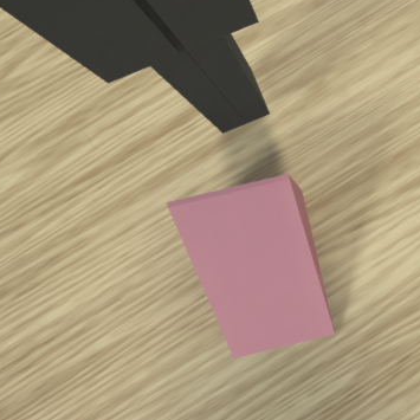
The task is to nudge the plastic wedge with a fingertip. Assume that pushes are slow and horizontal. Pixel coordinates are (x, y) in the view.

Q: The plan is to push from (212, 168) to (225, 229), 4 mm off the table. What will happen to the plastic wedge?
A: It slides, and turns counterclockwise by about 15° (seen from above).
